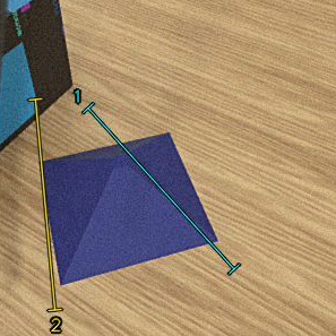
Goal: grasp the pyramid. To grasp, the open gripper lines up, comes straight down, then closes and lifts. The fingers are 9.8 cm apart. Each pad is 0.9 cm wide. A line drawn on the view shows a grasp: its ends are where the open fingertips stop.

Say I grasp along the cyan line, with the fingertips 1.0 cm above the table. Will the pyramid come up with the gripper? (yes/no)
no
